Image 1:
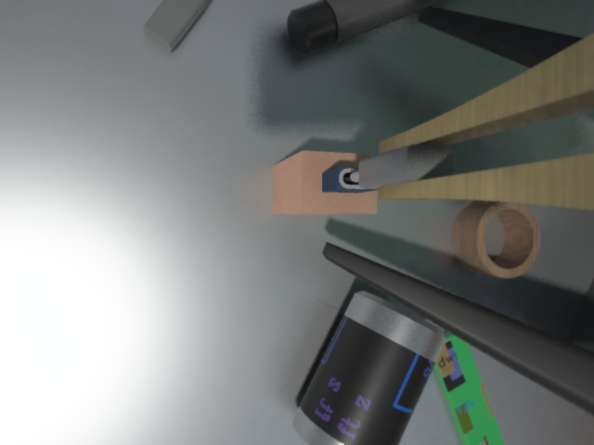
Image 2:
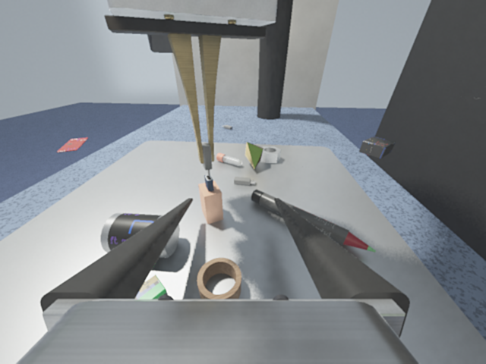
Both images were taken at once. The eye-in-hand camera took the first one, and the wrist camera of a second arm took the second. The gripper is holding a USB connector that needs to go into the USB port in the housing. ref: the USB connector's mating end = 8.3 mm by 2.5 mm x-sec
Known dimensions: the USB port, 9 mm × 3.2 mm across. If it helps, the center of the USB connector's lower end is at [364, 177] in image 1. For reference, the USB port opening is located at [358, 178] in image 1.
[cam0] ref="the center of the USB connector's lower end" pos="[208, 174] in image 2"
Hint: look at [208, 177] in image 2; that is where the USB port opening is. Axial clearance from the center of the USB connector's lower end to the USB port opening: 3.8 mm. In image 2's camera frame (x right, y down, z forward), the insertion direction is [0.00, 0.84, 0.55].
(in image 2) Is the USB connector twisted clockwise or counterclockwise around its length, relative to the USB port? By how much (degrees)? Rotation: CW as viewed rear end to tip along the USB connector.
0°

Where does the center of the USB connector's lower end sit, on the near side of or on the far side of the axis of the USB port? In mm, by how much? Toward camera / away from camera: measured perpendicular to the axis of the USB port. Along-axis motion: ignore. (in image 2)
0.0 mm

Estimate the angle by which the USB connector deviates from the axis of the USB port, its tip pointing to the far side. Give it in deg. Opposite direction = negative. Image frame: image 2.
0

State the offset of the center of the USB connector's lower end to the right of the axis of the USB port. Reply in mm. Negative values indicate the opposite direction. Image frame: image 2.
0.0
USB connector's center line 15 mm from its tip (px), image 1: [394, 171]
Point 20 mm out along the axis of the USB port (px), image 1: [397, 170]
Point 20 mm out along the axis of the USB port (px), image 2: [206, 158]
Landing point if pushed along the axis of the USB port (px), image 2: [208, 177]
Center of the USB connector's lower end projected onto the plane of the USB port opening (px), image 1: [358, 178]
